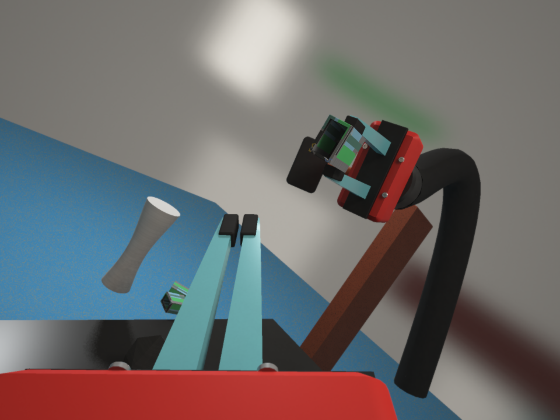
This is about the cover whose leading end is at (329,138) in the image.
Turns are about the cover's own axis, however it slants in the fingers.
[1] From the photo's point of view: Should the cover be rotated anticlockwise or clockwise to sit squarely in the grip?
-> anticlockwise
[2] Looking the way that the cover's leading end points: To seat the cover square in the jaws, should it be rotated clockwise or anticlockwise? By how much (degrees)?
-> clockwise, 8 deg
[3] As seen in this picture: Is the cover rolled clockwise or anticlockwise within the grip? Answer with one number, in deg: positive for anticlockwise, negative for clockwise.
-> -8
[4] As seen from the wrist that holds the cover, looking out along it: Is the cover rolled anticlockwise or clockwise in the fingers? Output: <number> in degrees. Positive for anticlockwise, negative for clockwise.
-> 8
